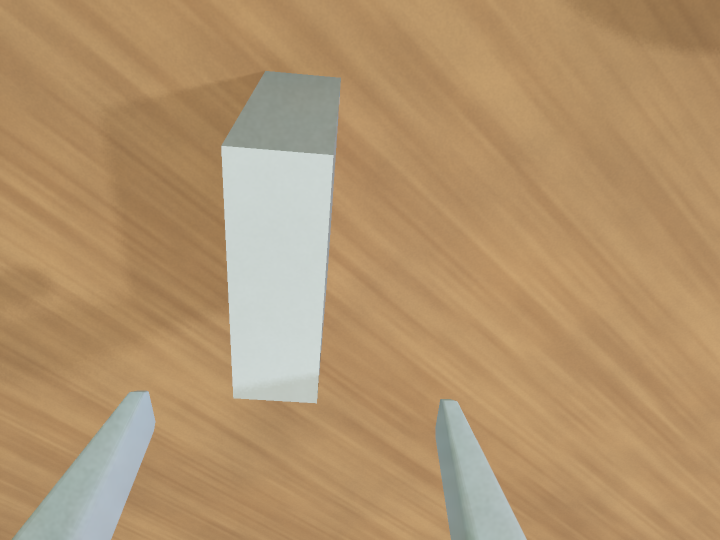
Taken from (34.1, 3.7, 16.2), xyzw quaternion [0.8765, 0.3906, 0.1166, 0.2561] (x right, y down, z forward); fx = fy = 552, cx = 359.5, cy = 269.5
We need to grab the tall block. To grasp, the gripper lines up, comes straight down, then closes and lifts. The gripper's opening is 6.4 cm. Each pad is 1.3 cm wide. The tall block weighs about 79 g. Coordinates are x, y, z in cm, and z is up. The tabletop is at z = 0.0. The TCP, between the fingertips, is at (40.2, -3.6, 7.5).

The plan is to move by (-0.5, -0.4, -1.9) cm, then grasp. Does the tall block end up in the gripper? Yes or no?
Yes

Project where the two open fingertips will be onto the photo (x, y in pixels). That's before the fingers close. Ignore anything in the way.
(148, 347) and (403, 355)

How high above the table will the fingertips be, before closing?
5.6 cm

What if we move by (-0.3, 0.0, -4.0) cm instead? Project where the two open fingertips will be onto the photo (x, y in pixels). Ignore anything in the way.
(188, 294) and (413, 301)

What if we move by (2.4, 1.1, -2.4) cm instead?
(278, 367) and (513, 374)

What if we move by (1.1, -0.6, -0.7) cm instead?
(182, 421) and (441, 428)

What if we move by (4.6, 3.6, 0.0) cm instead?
(405, 436) and (675, 443)

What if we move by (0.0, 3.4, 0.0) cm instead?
(253, 327) and (568, 337)
